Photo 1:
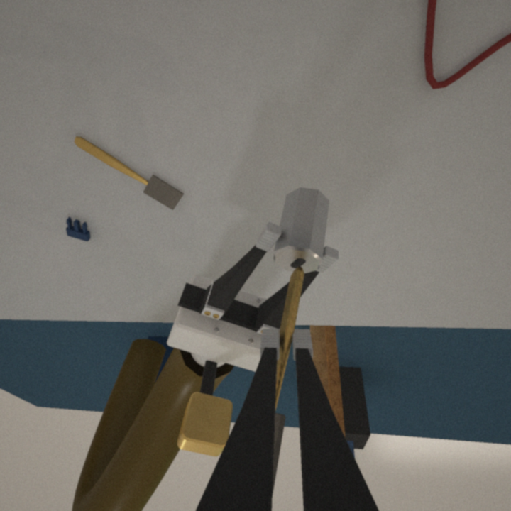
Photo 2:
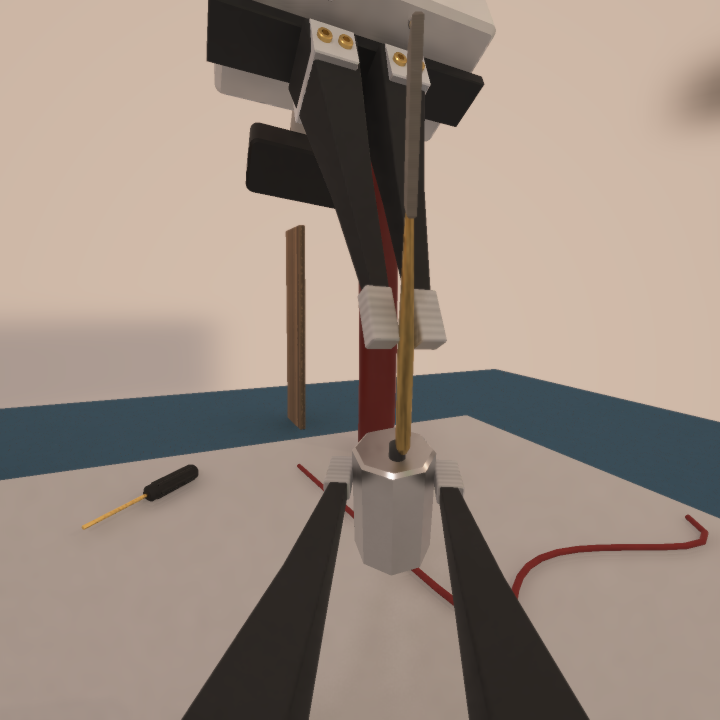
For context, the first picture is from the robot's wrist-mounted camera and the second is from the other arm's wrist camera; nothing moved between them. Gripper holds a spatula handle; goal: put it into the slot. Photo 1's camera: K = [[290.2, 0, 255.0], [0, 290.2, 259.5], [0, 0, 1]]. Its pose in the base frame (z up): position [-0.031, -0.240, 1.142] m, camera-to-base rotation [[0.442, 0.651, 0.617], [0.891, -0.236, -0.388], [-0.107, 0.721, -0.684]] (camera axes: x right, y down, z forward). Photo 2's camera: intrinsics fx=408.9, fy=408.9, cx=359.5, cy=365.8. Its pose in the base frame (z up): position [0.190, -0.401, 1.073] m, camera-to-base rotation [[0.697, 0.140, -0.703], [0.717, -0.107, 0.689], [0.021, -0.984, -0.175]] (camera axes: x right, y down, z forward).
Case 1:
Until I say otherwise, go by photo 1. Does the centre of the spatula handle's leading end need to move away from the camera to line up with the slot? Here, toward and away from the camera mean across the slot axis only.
no
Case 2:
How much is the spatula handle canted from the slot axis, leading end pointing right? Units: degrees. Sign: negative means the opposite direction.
1
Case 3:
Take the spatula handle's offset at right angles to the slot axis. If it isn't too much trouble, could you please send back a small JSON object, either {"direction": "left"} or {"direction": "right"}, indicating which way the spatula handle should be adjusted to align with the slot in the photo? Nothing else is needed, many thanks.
{"direction": "left"}
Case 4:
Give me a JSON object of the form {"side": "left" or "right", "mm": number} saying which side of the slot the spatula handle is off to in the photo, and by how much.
{"side": "right", "mm": 1.0}
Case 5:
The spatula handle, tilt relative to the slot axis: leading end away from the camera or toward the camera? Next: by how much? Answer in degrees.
toward, 2°
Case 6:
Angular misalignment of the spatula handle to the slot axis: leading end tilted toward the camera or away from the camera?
toward
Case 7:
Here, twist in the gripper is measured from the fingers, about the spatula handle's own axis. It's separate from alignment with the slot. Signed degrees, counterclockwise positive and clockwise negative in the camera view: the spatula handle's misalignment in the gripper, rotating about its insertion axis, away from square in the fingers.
-25°
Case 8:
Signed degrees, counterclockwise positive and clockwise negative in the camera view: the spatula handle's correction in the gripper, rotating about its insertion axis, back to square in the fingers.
25°
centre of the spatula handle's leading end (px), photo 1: [298, 269]
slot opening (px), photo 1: [297, 263]
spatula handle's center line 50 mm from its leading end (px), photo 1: [283, 347]
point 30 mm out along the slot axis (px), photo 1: [290, 307]
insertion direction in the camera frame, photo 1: [0.22, -0.84, 0.49]
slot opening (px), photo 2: [397, 450]
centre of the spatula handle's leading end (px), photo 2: [402, 448]
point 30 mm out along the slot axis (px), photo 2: [398, 379]
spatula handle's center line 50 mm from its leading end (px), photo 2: [406, 321]
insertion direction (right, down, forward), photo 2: [0.02, 0.91, 0.41]
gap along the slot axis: 2.5 mm
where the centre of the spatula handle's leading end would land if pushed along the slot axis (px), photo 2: [402, 453]
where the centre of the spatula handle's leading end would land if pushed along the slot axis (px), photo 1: [299, 265]
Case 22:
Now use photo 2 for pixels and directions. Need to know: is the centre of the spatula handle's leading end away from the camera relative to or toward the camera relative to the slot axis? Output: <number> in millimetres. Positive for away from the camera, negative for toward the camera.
-2.0
